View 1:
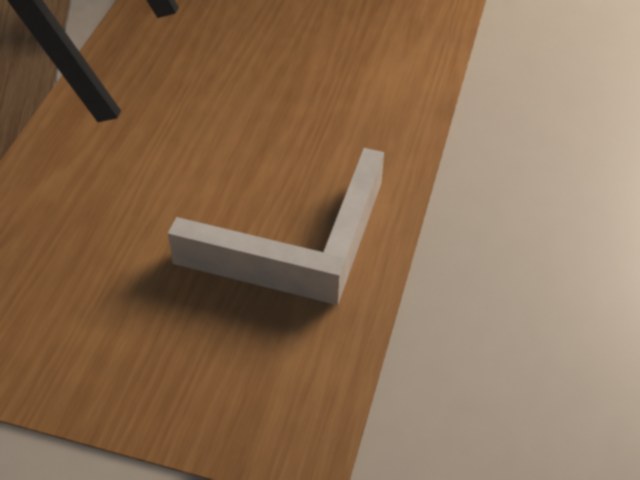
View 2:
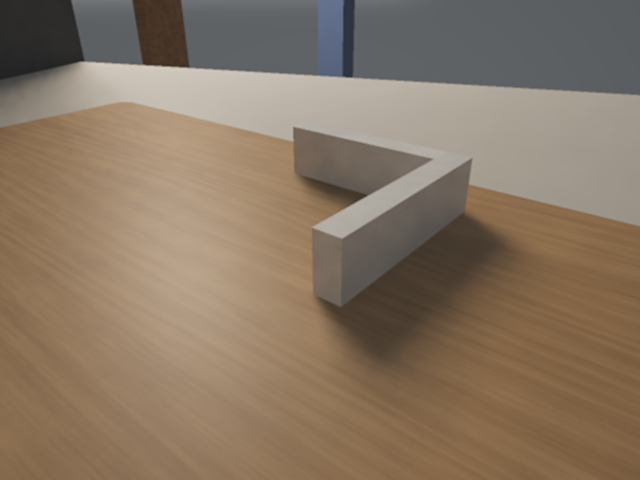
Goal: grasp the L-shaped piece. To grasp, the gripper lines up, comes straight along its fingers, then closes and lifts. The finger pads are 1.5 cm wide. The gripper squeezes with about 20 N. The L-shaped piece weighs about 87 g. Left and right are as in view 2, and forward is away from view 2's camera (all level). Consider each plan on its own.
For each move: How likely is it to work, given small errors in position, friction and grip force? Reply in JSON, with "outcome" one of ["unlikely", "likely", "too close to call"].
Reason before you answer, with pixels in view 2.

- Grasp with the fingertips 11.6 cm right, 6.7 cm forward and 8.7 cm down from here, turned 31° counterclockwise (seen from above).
Open fingertips: (351, 159) and (539, 162)
Their height above the table: 3.3 cm
Way in: clear.
The fingers overlap it by 0.1 cm from their tips.
They meet a corner or a slope.
That's too steep for friction to hold.
Answer: {"outcome": "unlikely"}

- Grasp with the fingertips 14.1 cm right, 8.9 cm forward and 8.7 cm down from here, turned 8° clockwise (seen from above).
Open fingertips: (408, 131) and (568, 168)
Their height above the table: 3.2 cm
Way in: clear.
Between the pads: nothing. They close 0.5 cm to the side of it.
Answer: {"outcome": "unlikely"}
